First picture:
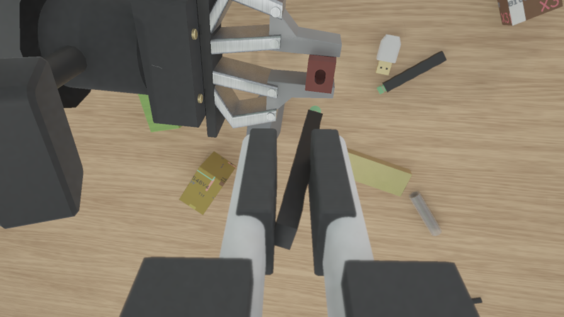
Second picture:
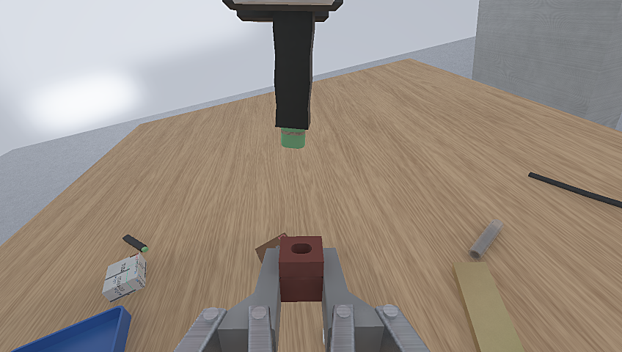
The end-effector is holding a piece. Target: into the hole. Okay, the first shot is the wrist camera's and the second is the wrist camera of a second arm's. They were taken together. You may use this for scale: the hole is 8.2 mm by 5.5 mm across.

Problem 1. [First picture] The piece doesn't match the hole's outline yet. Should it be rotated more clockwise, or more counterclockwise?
It should be rotated more counterclockwise.
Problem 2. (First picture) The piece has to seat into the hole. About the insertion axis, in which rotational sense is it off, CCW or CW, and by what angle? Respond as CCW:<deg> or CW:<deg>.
CW:9
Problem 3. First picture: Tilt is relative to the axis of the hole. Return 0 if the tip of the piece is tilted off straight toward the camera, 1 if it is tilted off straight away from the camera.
0
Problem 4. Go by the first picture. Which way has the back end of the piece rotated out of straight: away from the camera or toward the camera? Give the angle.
Away from the camera, 2°
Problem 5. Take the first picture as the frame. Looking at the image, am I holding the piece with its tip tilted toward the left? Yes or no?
No
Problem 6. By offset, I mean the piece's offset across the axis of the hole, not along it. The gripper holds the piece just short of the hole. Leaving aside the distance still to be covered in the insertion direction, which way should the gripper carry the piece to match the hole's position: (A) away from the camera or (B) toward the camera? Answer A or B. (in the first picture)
A
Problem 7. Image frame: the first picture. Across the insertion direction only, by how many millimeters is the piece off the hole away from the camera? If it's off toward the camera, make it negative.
-2.4 mm
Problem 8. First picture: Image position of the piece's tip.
(314, 113)
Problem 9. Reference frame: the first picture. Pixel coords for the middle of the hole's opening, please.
(320, 77)
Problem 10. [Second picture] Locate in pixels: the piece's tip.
(293, 145)
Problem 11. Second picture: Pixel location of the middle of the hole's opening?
(301, 248)
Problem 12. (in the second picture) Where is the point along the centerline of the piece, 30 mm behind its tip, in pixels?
(294, 38)
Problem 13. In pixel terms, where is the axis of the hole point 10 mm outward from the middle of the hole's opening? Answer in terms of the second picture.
(301, 228)
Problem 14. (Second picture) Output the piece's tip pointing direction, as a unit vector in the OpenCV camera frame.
[-0.04, 0.84, 0.54]
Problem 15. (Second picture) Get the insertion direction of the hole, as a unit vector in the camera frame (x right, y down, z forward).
[-0.01, 0.87, 0.49]
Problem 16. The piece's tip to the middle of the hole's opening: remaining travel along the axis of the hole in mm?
43.5 mm
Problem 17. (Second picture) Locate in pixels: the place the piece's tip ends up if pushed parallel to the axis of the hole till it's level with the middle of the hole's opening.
(294, 249)
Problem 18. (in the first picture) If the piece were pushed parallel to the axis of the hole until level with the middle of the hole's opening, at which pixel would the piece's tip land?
(320, 72)
